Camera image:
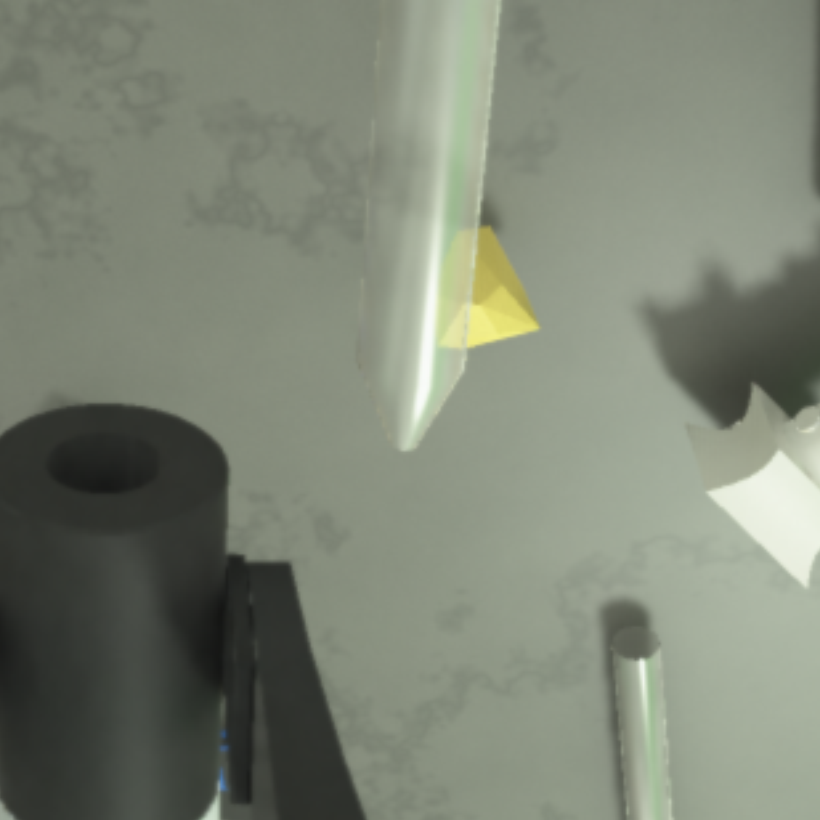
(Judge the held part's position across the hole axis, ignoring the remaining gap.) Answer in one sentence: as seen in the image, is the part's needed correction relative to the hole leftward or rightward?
Its needed correction is leftward.
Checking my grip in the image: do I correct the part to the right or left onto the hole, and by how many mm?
Left, 26.0 mm
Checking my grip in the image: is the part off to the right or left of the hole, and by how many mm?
Right, 26.0 mm
